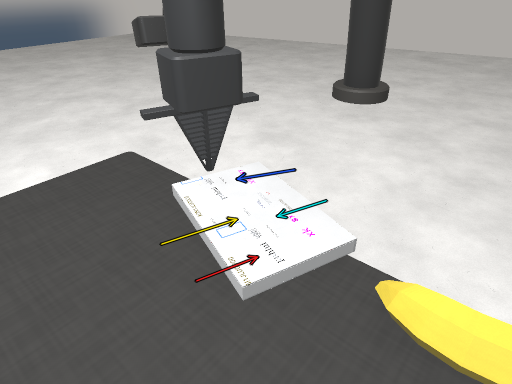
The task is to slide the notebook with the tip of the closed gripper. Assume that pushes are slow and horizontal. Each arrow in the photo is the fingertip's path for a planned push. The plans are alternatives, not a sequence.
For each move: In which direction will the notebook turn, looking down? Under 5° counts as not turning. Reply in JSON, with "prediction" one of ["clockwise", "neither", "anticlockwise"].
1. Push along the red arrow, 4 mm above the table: {"prediction": "anticlockwise"}
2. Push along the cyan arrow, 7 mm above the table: {"prediction": "clockwise"}
